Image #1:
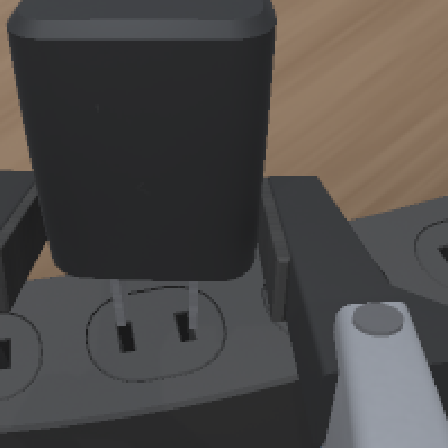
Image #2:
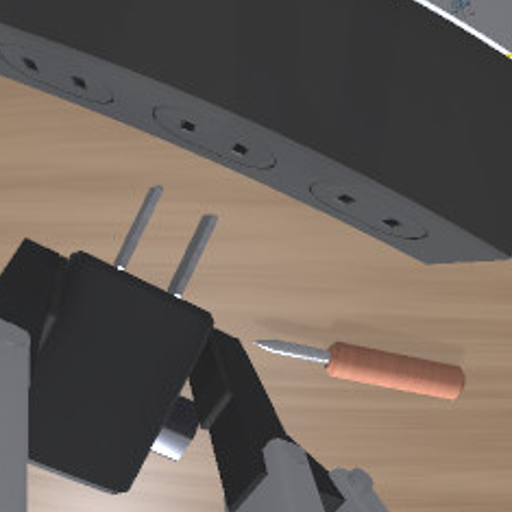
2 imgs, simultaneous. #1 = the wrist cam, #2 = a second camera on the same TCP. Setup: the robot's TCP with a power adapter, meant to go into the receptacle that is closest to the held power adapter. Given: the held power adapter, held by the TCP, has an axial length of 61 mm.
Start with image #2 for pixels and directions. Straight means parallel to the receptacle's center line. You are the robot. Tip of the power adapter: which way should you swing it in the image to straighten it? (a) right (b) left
b

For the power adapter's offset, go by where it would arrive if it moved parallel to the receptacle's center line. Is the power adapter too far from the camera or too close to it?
Too close to the camera, by 8.3 mm.
